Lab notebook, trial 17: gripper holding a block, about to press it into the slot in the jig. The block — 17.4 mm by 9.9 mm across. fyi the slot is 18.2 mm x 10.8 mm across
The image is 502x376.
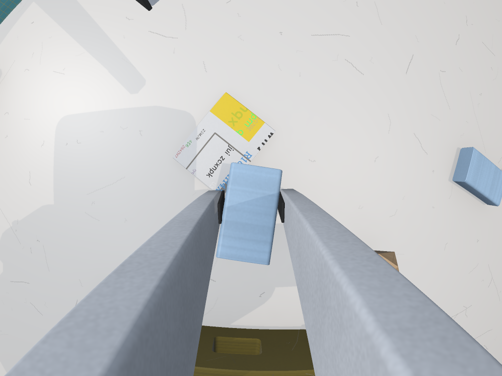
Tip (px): [242, 260]
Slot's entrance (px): [237, 345]
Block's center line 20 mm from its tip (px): [251, 201]
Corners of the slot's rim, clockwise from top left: [214, 336], [260, 338], [262, 354], [211, 352]
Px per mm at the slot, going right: 2.7
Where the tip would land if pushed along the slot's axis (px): [237, 345]

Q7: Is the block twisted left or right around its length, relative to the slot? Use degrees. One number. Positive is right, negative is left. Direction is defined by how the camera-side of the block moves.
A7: -1

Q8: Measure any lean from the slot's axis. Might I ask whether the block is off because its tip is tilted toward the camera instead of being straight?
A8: Yes

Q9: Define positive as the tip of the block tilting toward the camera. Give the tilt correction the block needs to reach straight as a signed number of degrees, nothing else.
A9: -14

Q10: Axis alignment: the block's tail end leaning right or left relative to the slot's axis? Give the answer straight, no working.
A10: Right
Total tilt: 15°
